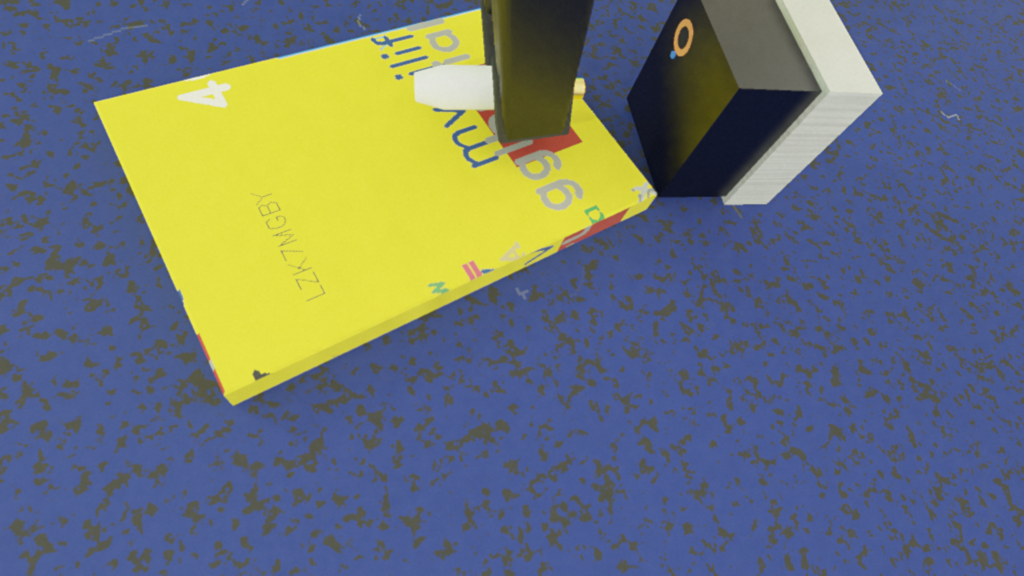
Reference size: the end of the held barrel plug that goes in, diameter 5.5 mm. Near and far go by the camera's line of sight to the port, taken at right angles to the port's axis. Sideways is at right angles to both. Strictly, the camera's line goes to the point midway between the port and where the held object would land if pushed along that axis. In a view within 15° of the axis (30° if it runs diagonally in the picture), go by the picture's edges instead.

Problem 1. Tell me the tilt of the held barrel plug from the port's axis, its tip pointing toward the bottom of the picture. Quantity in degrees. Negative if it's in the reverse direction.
-2
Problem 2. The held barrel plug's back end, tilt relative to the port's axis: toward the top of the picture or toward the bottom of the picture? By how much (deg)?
Down, 2°
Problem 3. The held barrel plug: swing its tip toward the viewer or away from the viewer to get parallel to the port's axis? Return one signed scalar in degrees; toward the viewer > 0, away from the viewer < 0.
-1
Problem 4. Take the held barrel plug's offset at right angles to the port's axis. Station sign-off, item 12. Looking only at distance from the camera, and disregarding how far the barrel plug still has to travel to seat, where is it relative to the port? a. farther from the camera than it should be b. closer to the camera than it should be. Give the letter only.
a
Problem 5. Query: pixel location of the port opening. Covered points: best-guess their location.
(683, 37)
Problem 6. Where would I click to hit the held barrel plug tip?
(584, 88)
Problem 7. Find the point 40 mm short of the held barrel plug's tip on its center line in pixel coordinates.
(438, 87)
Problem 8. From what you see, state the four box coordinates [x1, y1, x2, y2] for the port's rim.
[677, 26, 689, 49]
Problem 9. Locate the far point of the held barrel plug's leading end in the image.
(581, 88)
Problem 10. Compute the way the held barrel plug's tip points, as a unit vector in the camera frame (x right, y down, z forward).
[0.97, -0.07, 0.22]
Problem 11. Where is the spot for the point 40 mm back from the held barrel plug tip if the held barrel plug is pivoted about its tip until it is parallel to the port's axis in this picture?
(438, 83)
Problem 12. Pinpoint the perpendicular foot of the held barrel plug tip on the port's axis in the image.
(594, 32)
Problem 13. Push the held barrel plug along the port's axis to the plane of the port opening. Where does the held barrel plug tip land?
(668, 91)
